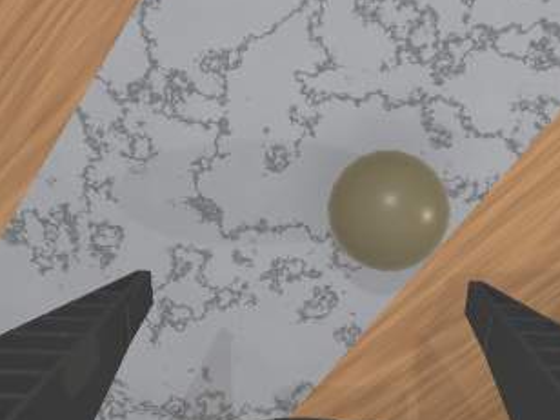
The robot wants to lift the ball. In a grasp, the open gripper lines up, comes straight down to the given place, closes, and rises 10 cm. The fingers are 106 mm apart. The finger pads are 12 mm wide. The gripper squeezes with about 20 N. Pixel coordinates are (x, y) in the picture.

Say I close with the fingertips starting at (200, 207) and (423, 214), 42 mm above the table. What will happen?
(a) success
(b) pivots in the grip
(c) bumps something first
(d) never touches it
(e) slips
c
